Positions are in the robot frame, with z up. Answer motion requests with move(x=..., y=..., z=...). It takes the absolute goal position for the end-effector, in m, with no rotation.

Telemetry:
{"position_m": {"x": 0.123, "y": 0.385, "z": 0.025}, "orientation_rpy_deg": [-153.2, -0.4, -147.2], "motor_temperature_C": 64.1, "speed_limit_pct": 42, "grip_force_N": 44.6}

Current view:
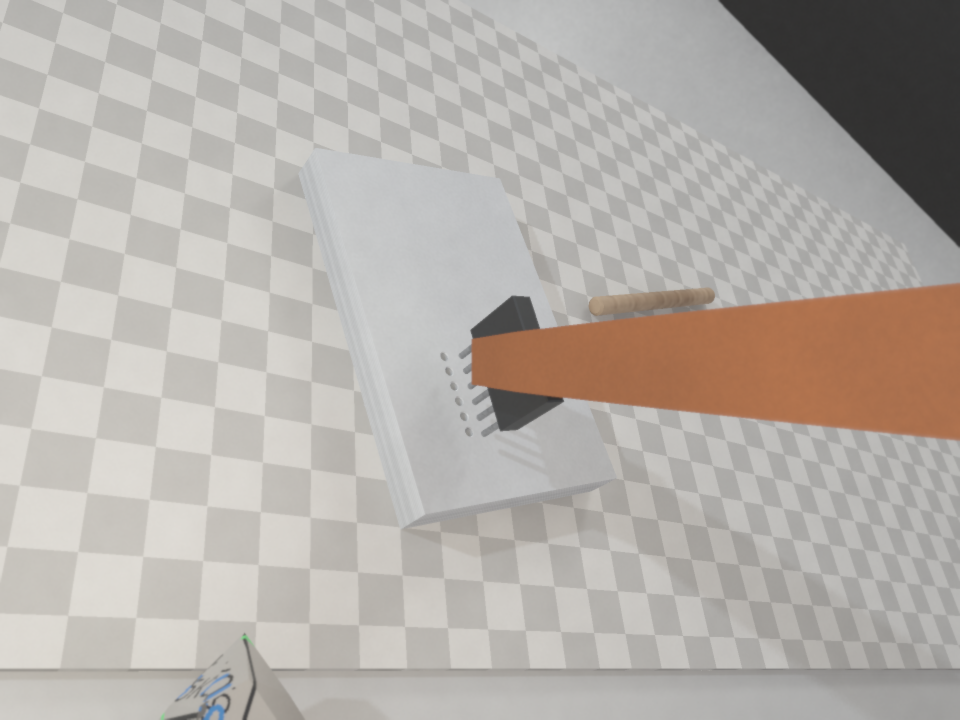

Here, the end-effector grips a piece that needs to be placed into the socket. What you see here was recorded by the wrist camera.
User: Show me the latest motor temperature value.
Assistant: 64.1 C
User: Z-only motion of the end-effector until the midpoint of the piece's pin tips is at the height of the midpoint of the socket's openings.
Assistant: move(x=0.123, y=0.385, z=0.021)
